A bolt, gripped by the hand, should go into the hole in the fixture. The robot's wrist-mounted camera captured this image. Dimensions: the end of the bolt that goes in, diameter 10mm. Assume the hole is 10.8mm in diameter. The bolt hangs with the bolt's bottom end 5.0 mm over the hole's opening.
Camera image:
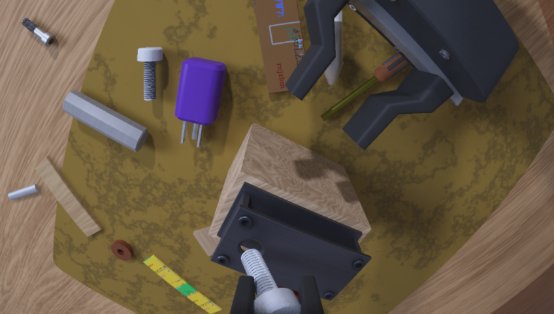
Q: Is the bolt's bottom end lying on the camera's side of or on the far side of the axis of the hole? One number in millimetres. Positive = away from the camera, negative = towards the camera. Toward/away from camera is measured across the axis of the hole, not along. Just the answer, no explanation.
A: 0

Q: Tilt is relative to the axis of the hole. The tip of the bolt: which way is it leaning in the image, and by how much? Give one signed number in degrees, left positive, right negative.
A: 21.5°

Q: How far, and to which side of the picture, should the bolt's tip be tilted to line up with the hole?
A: 21.5° to the right

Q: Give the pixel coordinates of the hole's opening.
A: (251, 249)

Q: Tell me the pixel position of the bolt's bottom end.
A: (250, 256)

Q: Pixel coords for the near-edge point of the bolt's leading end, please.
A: (251, 248)

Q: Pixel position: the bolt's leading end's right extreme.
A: (259, 254)

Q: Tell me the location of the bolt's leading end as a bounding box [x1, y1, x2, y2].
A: [240, 248, 259, 263]

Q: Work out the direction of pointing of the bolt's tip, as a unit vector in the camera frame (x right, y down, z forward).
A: [-0.37, -0.39, 0.84]

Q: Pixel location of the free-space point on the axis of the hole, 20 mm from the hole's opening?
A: (247, 279)

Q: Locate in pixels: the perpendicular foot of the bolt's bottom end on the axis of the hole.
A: (250, 256)

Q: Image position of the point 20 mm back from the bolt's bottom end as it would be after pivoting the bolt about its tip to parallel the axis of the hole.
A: (247, 287)

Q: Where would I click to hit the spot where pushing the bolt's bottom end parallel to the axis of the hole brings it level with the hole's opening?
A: (251, 249)
